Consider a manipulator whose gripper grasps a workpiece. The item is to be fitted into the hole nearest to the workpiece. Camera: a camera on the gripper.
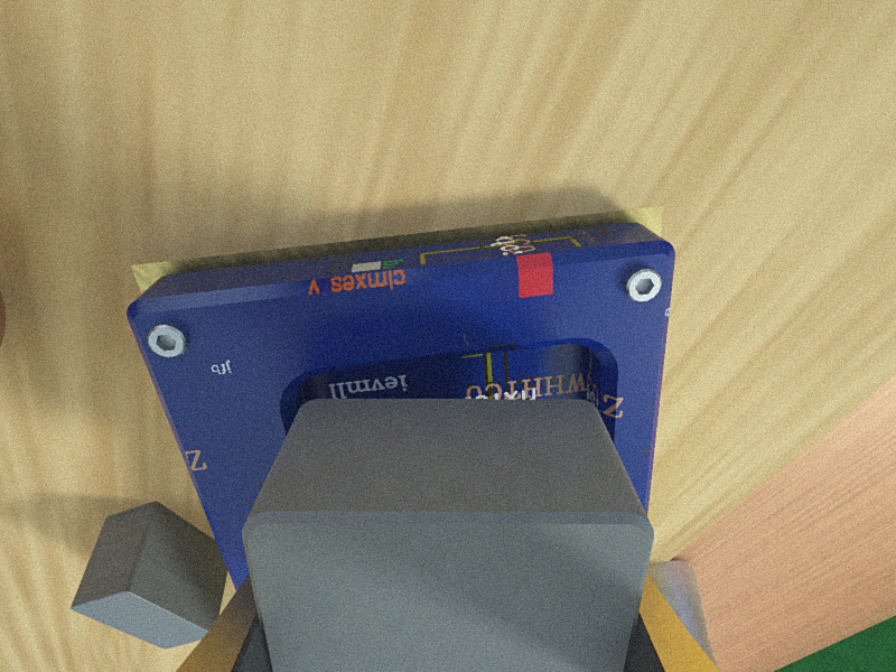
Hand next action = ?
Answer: Swing the workpiece's rear end 4.6 degrees right and 3.0 degrees away from the camera, pivoting on its leading end. Roll it 5.3 degrees counterclockwise, as seen from its rear end. Shift the workpiece 2.7 mm right and 1.3 mm towards the camera. Then slide it straight in.
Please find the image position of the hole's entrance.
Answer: (460, 487)
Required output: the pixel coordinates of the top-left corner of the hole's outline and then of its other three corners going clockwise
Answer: (286, 384), (607, 345), (595, 566), (343, 600)
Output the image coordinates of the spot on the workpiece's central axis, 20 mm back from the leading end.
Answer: (447, 625)
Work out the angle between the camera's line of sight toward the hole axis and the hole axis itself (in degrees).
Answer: 42.8 degrees
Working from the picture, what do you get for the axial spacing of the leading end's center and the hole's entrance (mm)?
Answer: 4.5 mm
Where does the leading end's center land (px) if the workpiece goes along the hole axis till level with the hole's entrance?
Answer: (446, 495)
